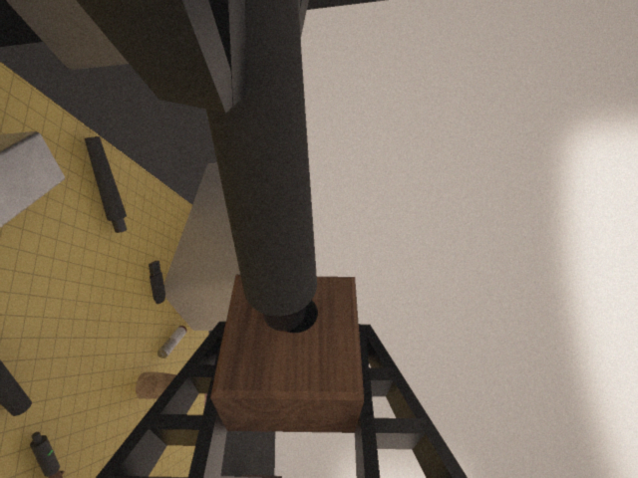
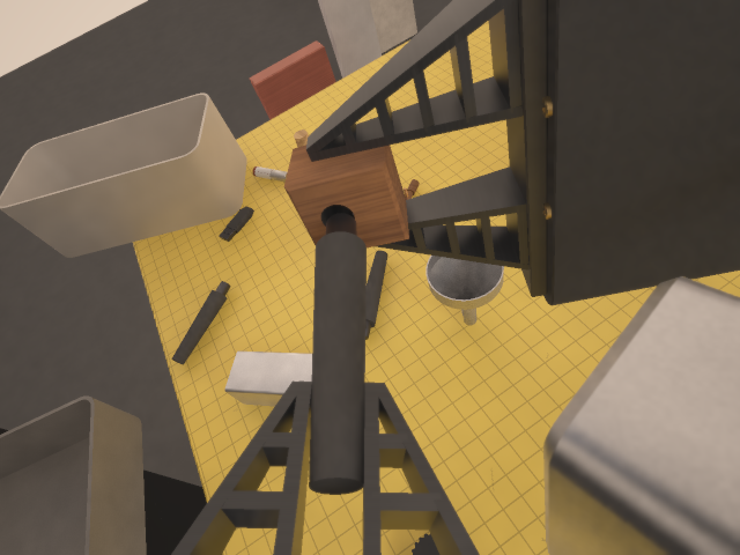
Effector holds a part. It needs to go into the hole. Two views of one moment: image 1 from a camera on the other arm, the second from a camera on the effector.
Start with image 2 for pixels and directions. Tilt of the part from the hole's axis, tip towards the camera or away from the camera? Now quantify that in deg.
1° towards
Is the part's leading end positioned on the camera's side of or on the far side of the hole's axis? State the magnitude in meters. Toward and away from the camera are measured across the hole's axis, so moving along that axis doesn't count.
0.0021 m to the far side
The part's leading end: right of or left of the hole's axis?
right
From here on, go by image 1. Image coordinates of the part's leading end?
[284, 313]
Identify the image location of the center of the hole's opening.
[295, 312]
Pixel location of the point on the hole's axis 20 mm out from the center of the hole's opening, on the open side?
[292, 254]
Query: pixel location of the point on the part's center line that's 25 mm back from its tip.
[274, 238]
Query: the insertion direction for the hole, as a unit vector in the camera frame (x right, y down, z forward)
[-0.02, 0.68, 0.73]
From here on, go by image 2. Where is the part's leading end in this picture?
[341, 224]
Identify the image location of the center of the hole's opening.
[337, 218]
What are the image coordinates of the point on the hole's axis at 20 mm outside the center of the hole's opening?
[333, 265]
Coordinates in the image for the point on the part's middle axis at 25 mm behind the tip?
[340, 286]
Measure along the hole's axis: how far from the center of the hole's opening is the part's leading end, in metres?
0.0003 m
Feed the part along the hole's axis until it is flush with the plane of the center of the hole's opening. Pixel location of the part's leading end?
[341, 223]
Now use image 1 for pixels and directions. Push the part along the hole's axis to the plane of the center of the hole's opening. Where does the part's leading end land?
[284, 313]
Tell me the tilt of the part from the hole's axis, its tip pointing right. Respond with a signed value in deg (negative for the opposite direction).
1
